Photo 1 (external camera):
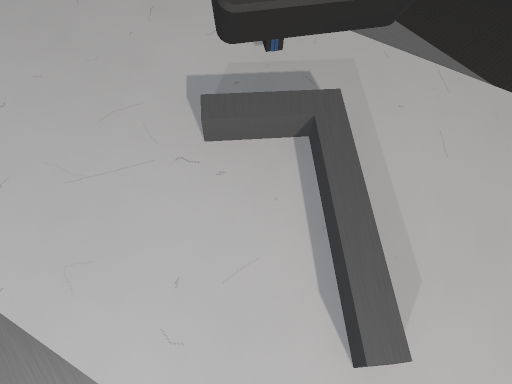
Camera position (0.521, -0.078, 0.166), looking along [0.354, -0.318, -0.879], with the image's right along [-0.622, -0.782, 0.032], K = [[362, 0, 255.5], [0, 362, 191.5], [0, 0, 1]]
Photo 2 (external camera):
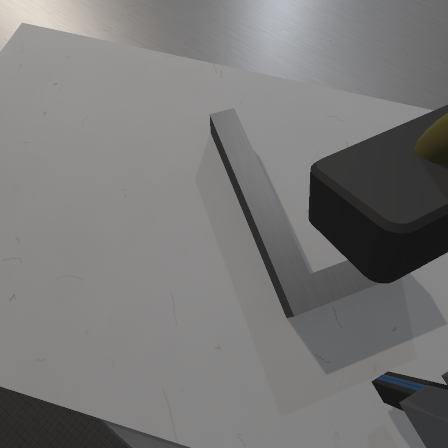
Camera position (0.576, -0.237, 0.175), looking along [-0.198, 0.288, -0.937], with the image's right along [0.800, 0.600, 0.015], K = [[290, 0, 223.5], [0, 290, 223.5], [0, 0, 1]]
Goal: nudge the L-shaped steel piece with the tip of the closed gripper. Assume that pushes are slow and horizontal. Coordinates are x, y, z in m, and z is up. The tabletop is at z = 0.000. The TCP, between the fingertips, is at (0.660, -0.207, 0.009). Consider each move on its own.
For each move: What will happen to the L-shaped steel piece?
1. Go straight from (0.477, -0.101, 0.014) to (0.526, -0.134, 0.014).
It slides along with almost no turn.
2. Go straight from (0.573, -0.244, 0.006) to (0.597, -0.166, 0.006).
It slides, and turns counterclockwise by about 25° (seen from above).
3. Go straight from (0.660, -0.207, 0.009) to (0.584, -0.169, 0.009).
It slides along with almost no turn.
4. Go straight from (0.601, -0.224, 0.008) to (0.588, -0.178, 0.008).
It slides, and turns counterclockwise by about 15° (seen from above).
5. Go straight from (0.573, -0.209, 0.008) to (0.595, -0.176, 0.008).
It slides, and turns counterclockwise by about 20° (seen from above).
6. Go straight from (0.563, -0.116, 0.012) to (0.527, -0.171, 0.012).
It slides, and turns counterclockwise by about 25° (seen from above).
